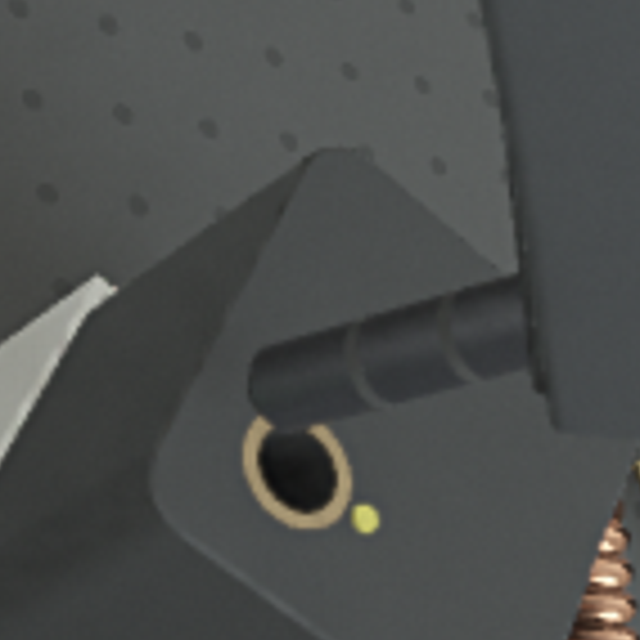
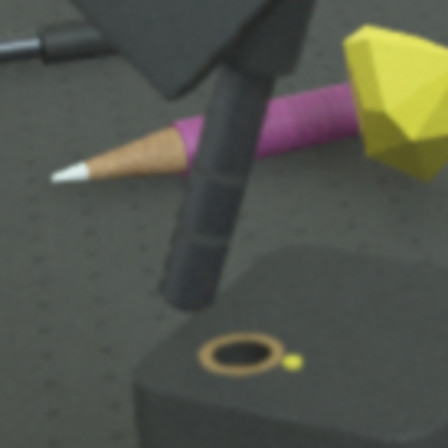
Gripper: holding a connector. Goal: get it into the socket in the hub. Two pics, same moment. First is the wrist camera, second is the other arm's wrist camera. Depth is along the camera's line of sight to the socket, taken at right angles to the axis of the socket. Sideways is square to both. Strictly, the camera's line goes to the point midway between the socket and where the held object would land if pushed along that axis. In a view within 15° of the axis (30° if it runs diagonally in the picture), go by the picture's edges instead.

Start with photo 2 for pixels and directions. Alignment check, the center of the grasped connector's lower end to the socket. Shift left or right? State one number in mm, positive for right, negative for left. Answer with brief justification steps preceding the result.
Tip at [184, 301], socket at [241, 354]
Gap along the axis ≈ 5.4 mm
Pushed straight in, it lands at [188, 345]
Its miss has a component of 52.9 px left
Scale that way ≈ 9.05 px/mm
Offset = 52.9 / 9.05 = 5.8 mm
Answer: 5.8
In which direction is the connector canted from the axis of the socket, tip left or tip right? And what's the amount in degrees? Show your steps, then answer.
Tip at [184, 301]
30 mm back along its center line: [251, 55]
If it were straight, that would be at [163, 42]
The difference has a component of 87.2 px right
At about 9.67 px/mm, that's 87.2 / 9.67 = 9.0 mm
Its tail end leans asin(9.0 / 30) = 17° that way, so its tip points left
Answer: Left, 17°
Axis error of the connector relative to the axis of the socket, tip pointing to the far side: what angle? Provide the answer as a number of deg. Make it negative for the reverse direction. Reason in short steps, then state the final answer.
If it were straight, the connector would be seen about 64° from end-on
It's seen about 61° from end-on
Its tail end leans 64 - 61 = 3° to the near side, so its tip points to the far side
Answer: 3
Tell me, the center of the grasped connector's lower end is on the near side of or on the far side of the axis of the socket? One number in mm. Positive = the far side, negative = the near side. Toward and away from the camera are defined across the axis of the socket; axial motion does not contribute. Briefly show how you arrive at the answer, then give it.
Photo 2: tip at [184, 301], socket at [241, 354]
Photo 1: tip at [268, 393], socket at [297, 469]
Let g be the gap along the axis, d the offset away from photo 2's camera, and s the offset to the right in photo 2
s ≈ -5.8 mm
In photo 2 it looks 6.2 mm out along the axis: 0.89 g + 0.46 d + 0.01 s = 6.2
In photo 1 it looks -5.6 mm across the axis (down is positive): -0.85 d + 0.52 s = -5.6
Solving: g = 5.5 mm, d = 3.0 mm
Answer: 3.0
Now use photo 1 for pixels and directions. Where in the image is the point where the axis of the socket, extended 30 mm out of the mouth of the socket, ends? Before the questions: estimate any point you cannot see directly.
[563, 316]
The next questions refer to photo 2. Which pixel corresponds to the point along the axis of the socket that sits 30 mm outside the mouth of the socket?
[223, 97]
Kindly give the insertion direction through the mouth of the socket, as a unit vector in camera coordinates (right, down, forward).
[0.06, 0.90, 0.42]
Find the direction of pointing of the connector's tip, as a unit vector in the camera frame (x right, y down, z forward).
[-0.25, 0.85, 0.46]
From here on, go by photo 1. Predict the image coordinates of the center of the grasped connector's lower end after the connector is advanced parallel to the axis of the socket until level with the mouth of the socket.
[224, 419]
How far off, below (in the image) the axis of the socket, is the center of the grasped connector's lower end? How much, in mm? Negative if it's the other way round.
-5.7
